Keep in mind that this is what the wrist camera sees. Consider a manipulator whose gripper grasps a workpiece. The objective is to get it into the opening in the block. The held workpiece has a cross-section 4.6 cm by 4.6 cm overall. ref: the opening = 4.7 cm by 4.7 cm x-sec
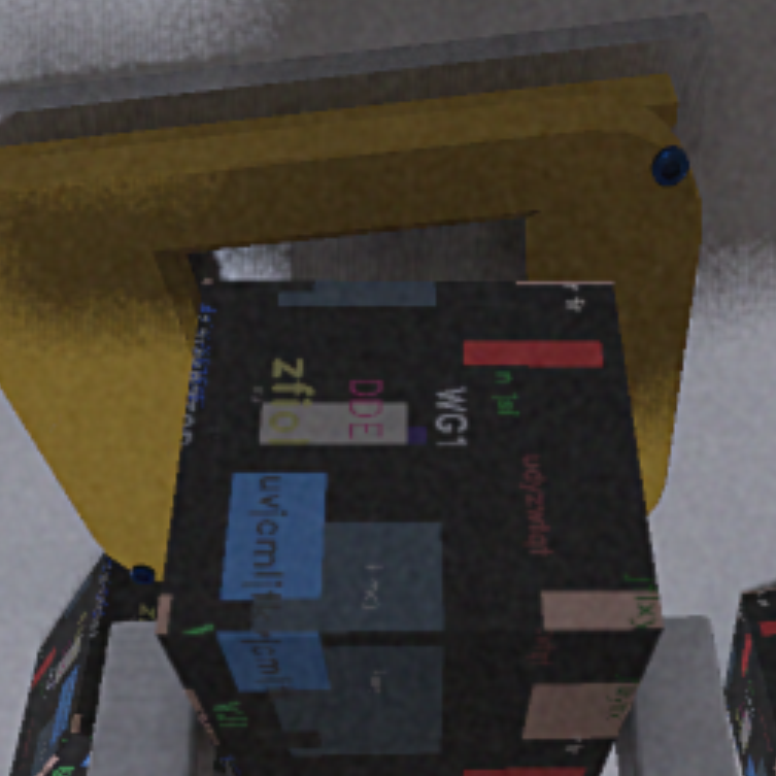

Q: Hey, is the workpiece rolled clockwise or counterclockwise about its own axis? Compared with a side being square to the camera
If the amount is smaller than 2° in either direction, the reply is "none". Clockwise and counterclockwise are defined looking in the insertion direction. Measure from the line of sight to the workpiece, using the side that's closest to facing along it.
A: none
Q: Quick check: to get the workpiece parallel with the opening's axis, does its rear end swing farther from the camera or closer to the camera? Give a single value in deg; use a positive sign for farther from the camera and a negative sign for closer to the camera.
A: -5.5
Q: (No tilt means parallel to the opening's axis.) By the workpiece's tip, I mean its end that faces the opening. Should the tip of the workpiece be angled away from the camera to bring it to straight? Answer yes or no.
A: yes
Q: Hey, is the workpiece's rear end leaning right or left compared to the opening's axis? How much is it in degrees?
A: left, 1.1°
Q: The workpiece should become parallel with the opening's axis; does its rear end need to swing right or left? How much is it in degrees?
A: right, 1.1°
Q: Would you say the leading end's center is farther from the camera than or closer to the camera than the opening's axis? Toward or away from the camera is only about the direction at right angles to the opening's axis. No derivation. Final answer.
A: closer
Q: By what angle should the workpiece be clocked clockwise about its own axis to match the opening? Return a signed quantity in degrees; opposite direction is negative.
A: -6.0
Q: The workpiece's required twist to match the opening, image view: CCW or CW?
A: CCW
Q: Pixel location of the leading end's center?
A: (413, 423)
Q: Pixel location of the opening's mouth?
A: (377, 389)
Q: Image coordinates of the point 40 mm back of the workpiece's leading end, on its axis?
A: (416, 687)
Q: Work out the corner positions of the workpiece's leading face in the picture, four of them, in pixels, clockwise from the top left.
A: (203, 277), (612, 280), (562, 527), (268, 528)
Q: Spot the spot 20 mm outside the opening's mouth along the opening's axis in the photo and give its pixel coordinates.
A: (378, 485)
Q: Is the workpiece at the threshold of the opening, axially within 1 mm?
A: no
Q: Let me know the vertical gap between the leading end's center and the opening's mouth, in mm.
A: 17.0 mm
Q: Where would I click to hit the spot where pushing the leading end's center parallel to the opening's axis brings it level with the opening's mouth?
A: (410, 342)
